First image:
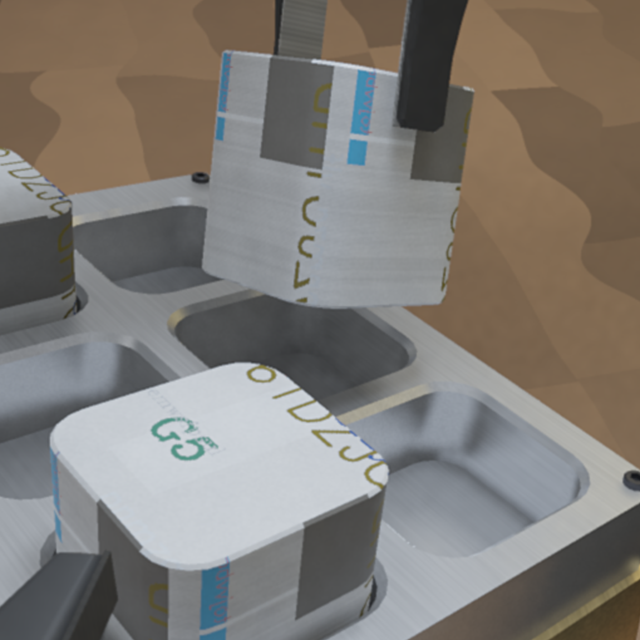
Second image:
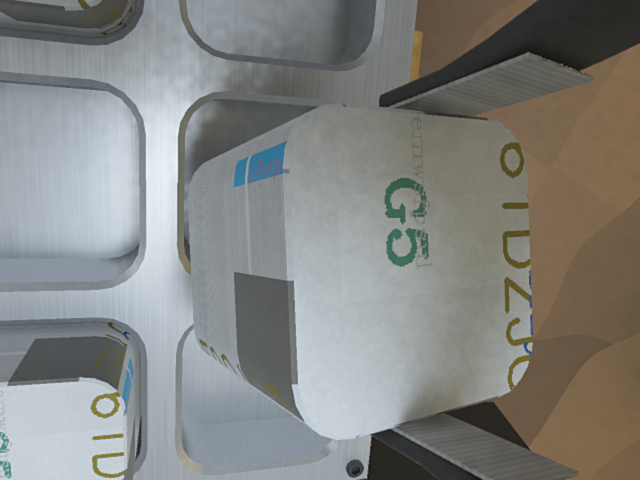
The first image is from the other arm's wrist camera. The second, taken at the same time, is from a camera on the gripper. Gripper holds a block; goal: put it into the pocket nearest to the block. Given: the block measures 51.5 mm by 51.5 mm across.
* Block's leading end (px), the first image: (324, 285)
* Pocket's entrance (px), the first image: (293, 336)
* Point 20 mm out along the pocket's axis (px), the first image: (298, 274)
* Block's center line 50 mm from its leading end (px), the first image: (347, 94)
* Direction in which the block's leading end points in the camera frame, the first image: [-0.15, 0.97, 0.21]
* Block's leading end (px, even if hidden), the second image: (287, 255)
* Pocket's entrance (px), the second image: (277, 195)
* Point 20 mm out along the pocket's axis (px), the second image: (290, 207)
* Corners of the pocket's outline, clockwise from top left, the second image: (185, 95), (369, 110), (353, 279), (183, 282)
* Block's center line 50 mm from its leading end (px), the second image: (405, 263)
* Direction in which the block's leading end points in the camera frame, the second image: [-0.48, 0.01, 0.87]
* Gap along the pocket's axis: 23 mm
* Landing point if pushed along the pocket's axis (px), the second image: (272, 235)
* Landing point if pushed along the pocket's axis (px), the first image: (317, 358)
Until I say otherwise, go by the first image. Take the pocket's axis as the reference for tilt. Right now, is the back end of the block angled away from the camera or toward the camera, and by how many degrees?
Away from the camera, 18.8 degrees
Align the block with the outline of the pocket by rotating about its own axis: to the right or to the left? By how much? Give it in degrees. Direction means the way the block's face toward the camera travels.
Left, 1.5°
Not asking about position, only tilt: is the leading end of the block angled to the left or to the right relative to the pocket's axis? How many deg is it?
Left, 1.4°
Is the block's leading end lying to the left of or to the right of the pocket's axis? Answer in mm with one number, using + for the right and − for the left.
7
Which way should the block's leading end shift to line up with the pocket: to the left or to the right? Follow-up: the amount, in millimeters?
Left, 7 mm
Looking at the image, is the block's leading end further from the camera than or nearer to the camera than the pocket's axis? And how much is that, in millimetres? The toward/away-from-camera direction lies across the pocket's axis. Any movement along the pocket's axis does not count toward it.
Nearer, 10 mm
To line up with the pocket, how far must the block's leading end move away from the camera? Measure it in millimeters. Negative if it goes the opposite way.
10
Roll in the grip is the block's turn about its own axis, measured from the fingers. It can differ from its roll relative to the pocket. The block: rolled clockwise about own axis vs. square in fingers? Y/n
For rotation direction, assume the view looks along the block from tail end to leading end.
No
